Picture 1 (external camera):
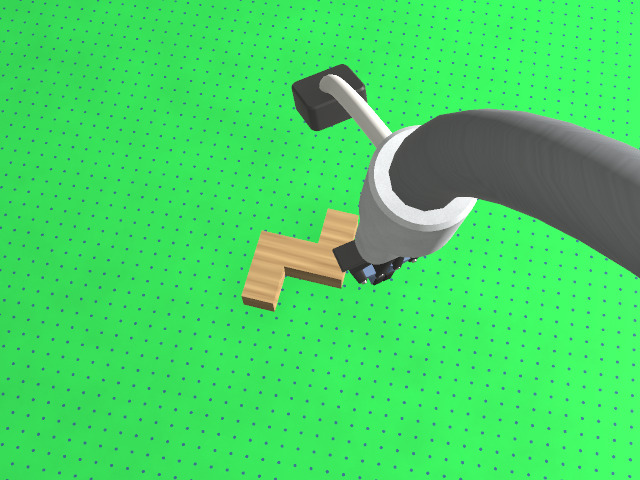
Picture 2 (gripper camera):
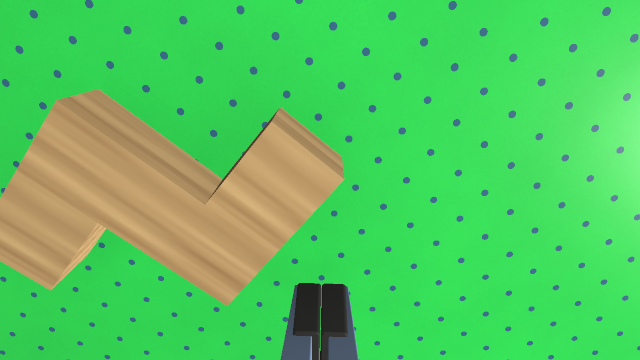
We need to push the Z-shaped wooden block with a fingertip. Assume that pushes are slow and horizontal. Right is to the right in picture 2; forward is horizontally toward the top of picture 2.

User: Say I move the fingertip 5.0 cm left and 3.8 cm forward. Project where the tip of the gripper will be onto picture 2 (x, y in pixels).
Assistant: (173, 207)

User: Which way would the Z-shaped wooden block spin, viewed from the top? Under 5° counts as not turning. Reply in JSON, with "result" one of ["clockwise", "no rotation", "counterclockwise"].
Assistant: {"result": "no rotation"}

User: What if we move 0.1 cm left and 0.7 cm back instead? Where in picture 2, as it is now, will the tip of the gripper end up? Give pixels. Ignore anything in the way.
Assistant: (319, 315)

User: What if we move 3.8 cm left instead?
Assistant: (220, 299)
